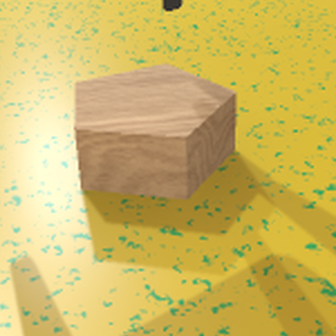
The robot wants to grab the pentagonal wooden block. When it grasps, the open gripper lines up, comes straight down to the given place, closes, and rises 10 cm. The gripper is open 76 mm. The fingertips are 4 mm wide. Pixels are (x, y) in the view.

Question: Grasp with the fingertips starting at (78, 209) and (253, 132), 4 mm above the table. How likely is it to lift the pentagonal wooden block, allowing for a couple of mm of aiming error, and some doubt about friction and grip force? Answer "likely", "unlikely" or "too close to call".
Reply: too close to call
